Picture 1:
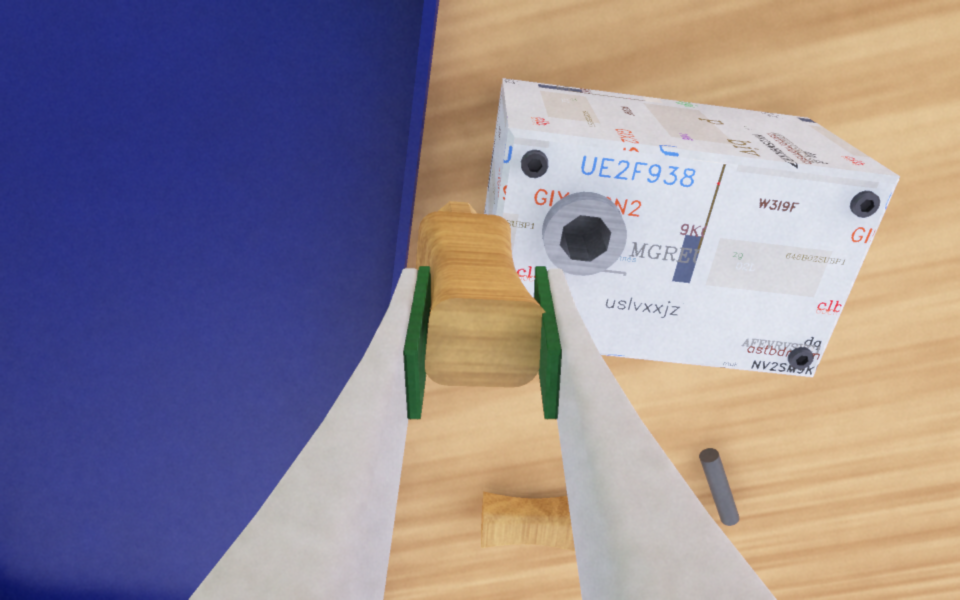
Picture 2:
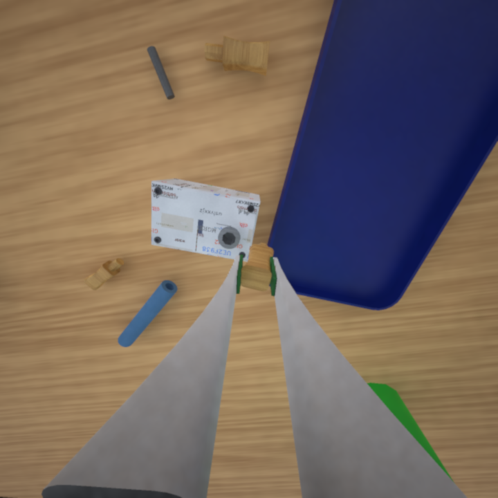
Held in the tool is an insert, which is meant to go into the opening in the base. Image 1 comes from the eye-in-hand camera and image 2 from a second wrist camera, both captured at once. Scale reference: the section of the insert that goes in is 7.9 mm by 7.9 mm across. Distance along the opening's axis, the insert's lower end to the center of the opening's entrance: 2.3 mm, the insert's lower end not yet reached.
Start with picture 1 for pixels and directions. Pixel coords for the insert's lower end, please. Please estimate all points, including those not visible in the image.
(456, 221)
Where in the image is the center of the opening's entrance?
(585, 238)
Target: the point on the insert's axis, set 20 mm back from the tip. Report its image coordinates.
(467, 269)
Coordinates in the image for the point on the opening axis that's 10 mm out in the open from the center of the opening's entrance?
(592, 262)
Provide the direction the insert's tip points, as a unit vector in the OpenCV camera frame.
[-0.12, -0.48, 0.87]
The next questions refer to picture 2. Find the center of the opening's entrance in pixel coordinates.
(228, 238)
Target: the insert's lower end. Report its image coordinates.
(262, 247)
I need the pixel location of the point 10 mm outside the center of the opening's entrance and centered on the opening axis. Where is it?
(226, 243)
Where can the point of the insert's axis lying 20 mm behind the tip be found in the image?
(259, 260)
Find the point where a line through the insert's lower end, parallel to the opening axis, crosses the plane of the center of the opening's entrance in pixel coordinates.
(262, 246)
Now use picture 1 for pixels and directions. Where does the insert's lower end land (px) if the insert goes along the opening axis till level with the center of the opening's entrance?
(456, 216)
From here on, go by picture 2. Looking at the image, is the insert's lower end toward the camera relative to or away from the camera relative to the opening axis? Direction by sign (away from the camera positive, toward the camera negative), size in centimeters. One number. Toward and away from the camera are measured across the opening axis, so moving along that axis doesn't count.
+0.27
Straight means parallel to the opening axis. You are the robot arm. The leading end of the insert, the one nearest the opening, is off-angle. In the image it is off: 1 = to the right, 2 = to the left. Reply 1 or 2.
1
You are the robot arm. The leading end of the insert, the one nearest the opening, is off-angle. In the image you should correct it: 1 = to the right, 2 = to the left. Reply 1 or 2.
2
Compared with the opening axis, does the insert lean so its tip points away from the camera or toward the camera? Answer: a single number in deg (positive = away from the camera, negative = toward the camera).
-1
